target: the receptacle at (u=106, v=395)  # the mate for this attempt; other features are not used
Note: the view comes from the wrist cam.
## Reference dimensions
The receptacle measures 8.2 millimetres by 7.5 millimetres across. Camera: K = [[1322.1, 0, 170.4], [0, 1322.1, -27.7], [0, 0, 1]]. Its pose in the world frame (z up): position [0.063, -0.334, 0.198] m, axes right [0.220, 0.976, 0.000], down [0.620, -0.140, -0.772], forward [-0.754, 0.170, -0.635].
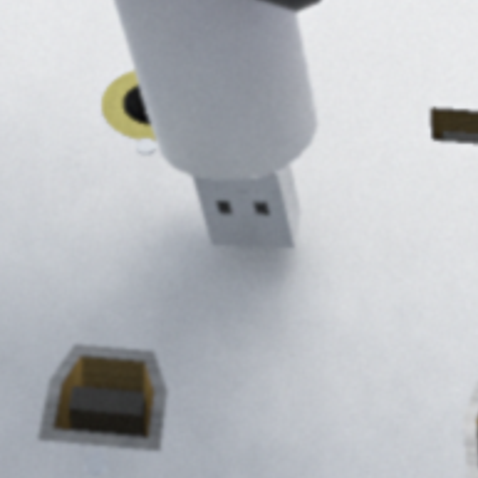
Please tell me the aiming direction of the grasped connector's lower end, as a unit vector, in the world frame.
[0.08, 0.20, -0.98]

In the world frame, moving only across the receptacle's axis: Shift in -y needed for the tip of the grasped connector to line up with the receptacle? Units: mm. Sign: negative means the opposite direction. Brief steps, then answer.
Move right ≈ -13.8 mm, along [0.24, 0.97, 0.00]
Move away from the camera ≈ -18.0 mm, along [-0.97, 0.24, 0.00]
y: -13.8 × 0.97 + -18.0 × 0.24 = -17.7 mm
Final answer: 17.7

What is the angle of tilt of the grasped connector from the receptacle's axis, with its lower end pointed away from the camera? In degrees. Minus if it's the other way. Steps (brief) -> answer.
If it were straight, the grasped connector would be seen about 40° from end-on
It's seen about 42° from end-on
Its top leans 42 - 40 = 2° away from the camera, so its lower end points towards the camera
Final answer: -2

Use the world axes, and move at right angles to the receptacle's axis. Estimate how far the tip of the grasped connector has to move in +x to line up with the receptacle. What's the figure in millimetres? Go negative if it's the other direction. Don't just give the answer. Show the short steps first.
Move right ≈ -13.8 mm, along [0.24, 0.97, 0.00]
Move away from the camera ≈ -18.0 mm, along [-0.97, 0.24, 0.00]
x: -13.8 × 0.24 + -18.0 × -0.97 = 14.1 mm
Final answer: 14.1

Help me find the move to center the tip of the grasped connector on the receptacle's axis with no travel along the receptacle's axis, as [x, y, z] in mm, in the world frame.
[14.2, -17.7, 0.0]

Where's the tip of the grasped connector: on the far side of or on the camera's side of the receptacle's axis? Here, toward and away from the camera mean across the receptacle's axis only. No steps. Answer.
far side

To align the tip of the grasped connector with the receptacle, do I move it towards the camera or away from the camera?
towards

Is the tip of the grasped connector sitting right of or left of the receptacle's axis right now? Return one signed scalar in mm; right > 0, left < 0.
13.8

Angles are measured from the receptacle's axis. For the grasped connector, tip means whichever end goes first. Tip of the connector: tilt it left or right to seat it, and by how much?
Left by 12°

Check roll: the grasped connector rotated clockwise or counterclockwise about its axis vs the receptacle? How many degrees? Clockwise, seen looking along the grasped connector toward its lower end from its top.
clockwise, 7°

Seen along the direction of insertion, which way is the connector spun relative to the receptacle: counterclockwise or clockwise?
It's spun clockwise.
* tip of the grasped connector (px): (259, 218)
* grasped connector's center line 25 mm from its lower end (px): (210, 22)
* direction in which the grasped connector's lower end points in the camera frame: [0.21, 0.78, 0.60]
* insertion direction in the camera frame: [0.00, 0.77, 0.64]
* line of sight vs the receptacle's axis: 33°
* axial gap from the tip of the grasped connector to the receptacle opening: 2.5 mm
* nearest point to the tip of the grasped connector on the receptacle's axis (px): (105, 378)
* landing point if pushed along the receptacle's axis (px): (258, 234)
